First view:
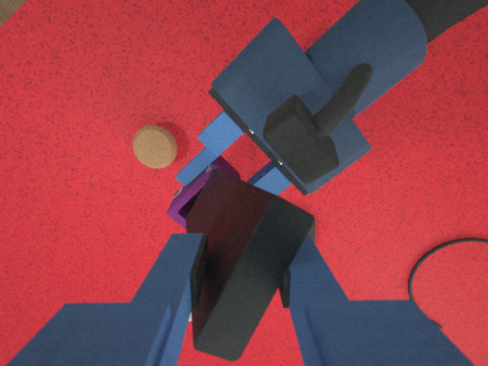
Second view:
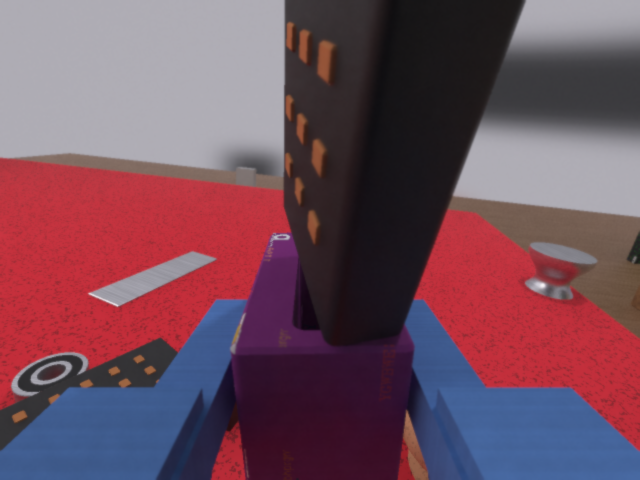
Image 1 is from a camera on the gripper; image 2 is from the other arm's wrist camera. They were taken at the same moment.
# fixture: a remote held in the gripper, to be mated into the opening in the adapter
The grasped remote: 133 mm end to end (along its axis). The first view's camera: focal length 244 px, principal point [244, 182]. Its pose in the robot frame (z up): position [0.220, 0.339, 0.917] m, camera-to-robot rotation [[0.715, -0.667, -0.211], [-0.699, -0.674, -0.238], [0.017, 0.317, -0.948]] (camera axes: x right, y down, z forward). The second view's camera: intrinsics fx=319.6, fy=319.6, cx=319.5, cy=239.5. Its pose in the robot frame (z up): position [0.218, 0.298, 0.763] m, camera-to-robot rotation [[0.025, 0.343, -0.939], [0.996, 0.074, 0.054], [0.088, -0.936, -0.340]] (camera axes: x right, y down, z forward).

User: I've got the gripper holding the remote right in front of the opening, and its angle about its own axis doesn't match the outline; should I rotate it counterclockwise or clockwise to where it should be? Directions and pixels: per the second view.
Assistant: Rotate it 13° clockwise.
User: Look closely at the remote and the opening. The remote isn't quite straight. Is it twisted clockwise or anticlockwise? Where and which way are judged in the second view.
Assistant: anticlockwise
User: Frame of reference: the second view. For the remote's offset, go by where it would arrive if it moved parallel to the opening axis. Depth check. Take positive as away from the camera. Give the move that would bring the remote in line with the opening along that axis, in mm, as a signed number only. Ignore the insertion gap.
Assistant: +6.0
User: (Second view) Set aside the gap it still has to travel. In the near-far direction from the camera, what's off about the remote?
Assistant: It's too near the camera.
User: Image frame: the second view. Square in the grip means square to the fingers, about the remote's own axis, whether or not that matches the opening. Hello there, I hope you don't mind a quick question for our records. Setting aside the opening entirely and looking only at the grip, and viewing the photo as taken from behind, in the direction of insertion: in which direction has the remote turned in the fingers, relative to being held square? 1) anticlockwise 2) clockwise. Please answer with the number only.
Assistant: 2
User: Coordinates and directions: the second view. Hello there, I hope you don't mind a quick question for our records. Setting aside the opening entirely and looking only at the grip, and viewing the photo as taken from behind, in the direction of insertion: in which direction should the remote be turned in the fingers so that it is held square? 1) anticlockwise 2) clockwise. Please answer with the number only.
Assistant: 1
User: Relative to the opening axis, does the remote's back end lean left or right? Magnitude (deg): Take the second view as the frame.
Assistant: 5° right
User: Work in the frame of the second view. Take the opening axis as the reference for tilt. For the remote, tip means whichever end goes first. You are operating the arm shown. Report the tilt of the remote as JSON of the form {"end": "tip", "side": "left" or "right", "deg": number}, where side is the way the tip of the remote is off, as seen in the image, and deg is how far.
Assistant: {"end": "tip", "side": "left", "deg": 5}
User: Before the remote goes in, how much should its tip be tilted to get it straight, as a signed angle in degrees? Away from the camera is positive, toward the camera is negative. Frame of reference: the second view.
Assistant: -17°
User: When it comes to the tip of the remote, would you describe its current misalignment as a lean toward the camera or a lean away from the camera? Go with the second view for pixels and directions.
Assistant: Away
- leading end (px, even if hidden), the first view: [207, 198]
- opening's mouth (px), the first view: [203, 199]
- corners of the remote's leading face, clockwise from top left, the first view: [213, 168], [229, 177], [201, 227], [185, 220]
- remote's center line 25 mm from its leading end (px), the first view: [211, 204]
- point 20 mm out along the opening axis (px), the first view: [201, 211]
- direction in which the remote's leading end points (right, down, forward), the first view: [-0.25, -0.11, 0.96]
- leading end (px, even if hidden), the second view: [330, 255]
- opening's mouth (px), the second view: [328, 271]
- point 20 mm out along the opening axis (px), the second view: [329, 194]
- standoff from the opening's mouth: 7.2 mm
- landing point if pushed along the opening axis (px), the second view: [330, 283]
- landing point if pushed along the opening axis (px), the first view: [208, 194]
